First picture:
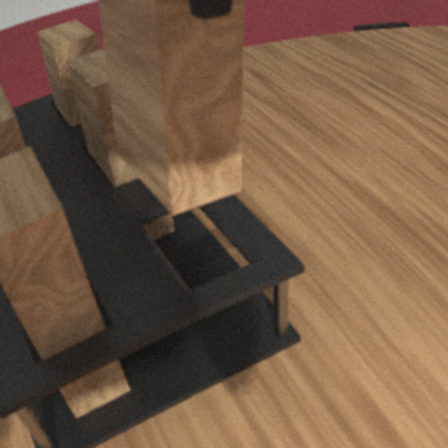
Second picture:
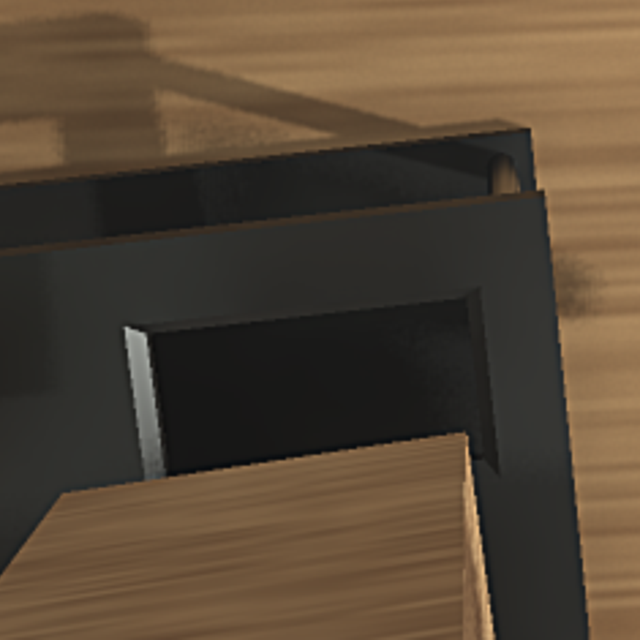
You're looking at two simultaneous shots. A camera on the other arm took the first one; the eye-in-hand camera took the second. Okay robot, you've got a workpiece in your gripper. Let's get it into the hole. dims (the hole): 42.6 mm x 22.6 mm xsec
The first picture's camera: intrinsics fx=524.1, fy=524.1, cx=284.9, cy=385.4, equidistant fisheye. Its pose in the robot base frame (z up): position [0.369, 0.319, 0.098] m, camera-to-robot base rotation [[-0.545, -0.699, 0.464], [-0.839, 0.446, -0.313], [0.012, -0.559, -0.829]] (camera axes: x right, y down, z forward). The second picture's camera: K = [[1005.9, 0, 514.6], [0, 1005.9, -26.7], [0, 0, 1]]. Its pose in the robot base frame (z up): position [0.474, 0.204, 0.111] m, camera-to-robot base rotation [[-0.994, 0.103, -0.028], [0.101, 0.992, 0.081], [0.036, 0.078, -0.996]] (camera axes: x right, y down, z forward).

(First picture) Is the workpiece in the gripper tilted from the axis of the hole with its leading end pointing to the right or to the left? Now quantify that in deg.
3° left

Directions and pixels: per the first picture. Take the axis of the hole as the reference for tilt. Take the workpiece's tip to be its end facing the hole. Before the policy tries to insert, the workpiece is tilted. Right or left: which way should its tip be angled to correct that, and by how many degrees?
Right, 3 degrees

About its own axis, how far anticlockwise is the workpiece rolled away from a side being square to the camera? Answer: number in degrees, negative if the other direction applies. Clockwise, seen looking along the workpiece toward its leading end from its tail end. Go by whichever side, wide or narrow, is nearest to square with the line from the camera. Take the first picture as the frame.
23

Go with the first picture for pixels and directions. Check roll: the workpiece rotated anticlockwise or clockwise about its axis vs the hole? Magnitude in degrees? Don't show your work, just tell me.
2° anticlockwise

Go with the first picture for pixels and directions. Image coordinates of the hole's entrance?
x=191, y=237

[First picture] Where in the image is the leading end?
x=175, y=171

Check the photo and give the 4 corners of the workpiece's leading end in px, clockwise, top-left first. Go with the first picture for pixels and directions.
x=118, y=155, x=178, y=136, x=241, y=191, x=173, y=215

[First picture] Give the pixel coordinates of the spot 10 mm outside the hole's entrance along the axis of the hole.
x=188, y=214

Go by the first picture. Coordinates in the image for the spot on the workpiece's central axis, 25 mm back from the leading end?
x=170, y=98

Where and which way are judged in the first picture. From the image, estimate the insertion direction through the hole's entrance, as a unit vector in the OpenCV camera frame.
[-0.01, 0.56, 0.83]

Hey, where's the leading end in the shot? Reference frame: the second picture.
x=280, y=564

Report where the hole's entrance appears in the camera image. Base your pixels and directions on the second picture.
x=314, y=403

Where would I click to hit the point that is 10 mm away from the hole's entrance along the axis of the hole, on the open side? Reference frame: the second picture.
x=301, y=444

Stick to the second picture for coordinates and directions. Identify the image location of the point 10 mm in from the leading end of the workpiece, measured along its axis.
x=260, y=629

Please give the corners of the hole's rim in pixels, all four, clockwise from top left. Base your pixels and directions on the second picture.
x=141, y=339, x=466, y=302, x=484, y=466, x=164, y=503

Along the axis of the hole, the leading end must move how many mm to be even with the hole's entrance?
29 mm

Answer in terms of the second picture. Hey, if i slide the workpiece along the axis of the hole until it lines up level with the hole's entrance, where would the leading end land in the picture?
x=323, y=421

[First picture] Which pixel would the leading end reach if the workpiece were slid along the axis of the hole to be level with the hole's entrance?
x=186, y=240
